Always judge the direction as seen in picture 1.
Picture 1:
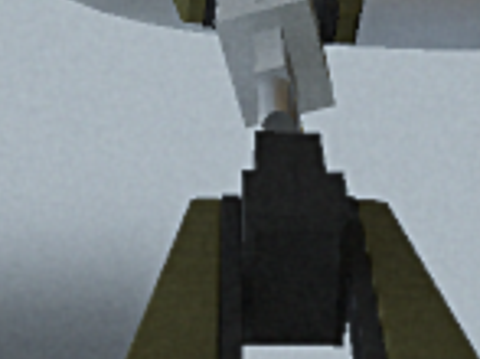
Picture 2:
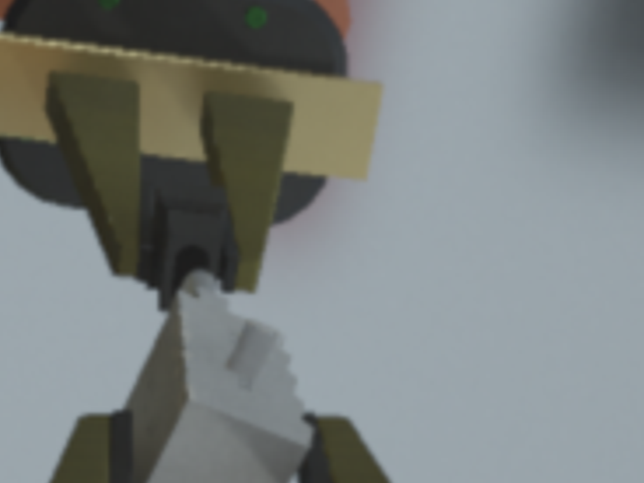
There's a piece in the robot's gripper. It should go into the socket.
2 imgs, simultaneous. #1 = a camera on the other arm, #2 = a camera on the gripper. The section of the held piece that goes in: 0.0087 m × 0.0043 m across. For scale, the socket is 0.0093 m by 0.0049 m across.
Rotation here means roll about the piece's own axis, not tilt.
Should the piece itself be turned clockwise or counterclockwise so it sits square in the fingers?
clockwise
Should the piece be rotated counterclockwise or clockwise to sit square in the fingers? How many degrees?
24° clockwise
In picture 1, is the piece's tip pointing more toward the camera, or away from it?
toward
